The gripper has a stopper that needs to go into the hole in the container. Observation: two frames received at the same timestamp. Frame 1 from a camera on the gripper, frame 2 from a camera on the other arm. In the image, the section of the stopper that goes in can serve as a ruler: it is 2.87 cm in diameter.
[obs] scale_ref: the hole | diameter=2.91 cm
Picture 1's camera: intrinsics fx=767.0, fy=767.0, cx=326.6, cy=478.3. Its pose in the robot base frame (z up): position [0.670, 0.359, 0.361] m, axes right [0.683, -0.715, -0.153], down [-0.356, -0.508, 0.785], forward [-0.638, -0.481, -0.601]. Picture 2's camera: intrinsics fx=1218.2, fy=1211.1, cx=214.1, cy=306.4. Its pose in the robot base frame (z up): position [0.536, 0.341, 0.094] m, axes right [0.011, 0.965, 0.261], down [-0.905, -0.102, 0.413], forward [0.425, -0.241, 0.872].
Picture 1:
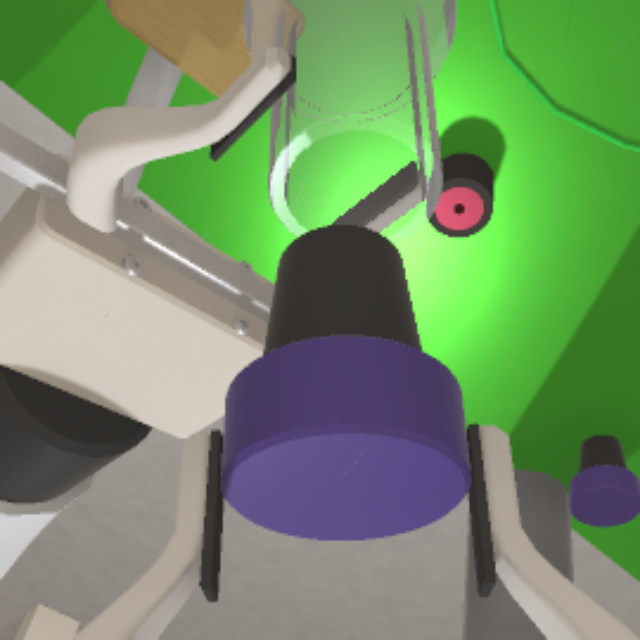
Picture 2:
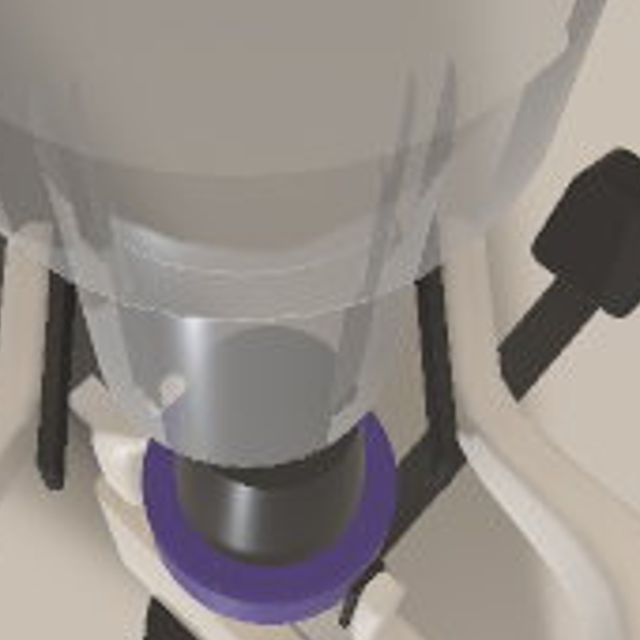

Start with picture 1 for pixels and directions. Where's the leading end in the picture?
[340, 272]

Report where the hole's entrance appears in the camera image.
[355, 191]

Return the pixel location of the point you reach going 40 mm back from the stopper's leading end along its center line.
[344, 457]

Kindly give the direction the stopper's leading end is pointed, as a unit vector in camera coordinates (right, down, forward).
[-0.01, -0.89, 0.46]

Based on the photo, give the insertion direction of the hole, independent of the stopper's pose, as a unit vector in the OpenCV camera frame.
[-0.01, -0.89, 0.46]

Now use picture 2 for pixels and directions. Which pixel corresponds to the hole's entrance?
[245, 324]

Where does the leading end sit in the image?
[271, 405]

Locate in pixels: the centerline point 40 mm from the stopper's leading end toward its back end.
[268, 494]

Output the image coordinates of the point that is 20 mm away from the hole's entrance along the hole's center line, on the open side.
[246, 388]

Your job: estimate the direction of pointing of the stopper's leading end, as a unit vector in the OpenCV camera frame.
[-0.03, -0.44, -0.90]

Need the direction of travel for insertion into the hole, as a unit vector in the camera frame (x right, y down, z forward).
[-0.03, -0.44, -0.90]

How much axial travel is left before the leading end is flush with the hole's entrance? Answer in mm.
22.7 mm

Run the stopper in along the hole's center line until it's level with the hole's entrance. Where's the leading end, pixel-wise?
[274, 334]

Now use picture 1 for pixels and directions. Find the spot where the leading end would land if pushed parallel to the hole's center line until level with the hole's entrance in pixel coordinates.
[338, 186]

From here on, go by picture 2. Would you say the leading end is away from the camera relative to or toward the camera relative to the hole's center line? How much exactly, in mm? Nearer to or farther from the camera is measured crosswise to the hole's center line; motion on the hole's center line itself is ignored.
Toward, 1.2 mm

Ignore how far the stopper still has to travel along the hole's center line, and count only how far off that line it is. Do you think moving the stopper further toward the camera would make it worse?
Yes

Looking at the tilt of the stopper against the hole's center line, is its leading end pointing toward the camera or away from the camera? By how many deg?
0°

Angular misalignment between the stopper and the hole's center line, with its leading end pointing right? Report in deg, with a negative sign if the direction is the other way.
0
